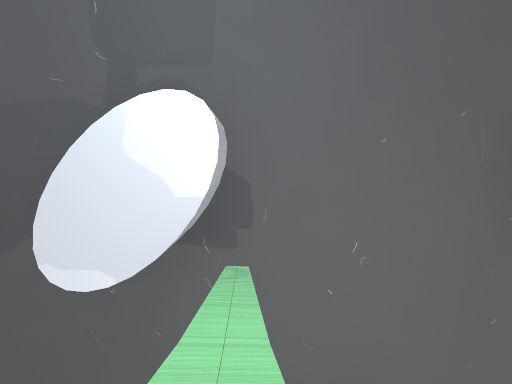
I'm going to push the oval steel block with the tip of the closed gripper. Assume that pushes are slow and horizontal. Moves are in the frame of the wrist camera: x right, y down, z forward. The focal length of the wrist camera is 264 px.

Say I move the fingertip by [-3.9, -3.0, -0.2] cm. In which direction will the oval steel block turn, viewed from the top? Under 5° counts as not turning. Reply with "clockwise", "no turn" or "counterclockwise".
no turn
